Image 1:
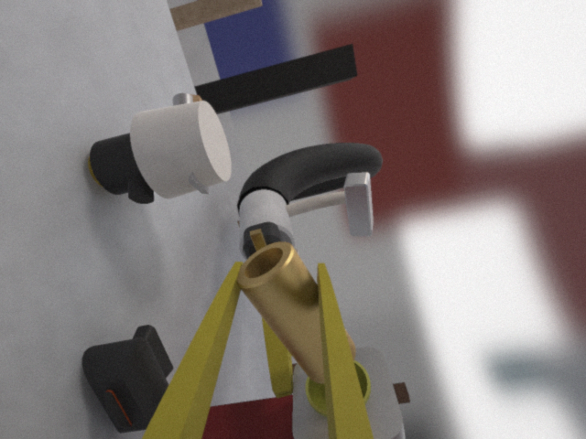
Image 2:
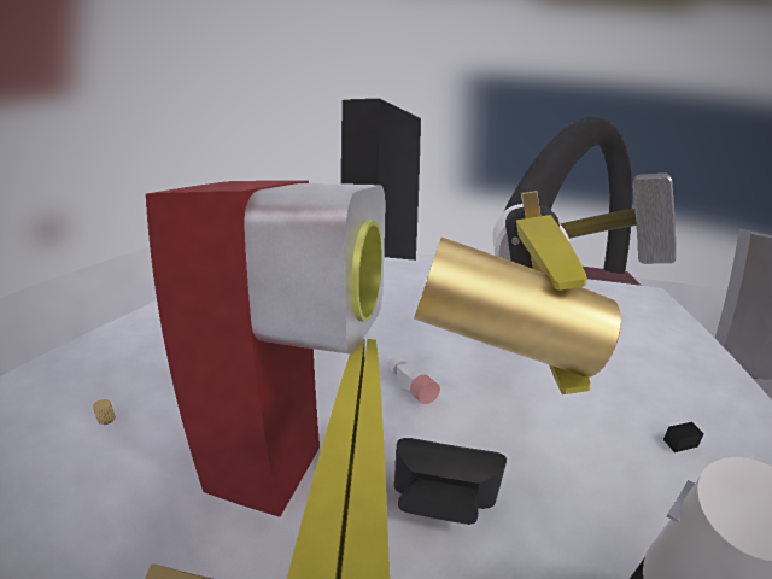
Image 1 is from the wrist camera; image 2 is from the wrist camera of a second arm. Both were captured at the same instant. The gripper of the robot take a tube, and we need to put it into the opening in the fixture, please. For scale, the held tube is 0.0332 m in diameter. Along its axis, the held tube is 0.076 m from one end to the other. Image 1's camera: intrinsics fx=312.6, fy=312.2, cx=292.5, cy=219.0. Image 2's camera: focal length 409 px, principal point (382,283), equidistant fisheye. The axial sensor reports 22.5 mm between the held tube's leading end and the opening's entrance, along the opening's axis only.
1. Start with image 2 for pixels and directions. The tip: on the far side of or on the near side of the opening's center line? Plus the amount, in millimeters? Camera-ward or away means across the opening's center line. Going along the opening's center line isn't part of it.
near side, 1 mm
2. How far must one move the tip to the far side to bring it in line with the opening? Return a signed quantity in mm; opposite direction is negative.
1
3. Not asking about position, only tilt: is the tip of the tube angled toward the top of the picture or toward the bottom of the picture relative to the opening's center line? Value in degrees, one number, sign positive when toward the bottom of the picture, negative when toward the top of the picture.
-14
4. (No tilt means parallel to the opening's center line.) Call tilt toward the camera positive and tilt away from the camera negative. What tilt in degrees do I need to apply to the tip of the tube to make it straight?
-6°
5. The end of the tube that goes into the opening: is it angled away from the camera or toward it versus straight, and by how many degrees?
Toward the camera, 6°
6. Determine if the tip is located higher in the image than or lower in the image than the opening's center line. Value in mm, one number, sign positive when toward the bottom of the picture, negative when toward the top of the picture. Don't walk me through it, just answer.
1
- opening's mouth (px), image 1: (337,383)
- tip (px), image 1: (329,356)
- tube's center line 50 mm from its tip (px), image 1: (288,297)
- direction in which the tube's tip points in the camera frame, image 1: [0.48, 0.79, 0.38]
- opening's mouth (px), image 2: (371,271)
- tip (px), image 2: (427,278)
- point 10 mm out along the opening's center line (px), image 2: (396,273)
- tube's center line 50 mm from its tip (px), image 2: (546,319)
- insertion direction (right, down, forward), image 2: [-0.98, -0.09, 0.20]
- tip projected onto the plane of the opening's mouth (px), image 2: (370,273)
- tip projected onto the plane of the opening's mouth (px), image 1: (336,382)
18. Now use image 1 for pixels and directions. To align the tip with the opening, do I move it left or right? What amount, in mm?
0 mm
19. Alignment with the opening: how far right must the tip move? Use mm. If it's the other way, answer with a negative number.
0
